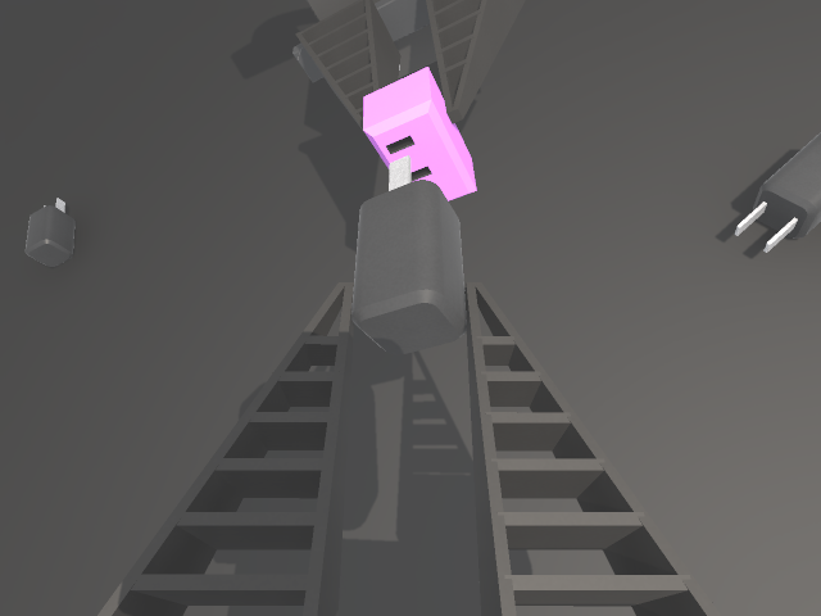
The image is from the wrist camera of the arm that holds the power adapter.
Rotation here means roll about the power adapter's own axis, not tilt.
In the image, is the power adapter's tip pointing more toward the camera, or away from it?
away
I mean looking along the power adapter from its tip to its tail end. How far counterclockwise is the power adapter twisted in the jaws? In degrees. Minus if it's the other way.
-27
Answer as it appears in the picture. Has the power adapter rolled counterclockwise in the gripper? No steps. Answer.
yes
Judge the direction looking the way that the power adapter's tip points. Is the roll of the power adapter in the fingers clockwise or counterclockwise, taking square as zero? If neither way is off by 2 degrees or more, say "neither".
counterclockwise
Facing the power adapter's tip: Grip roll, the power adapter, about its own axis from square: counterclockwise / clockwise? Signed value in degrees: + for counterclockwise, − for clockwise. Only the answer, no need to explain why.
-27
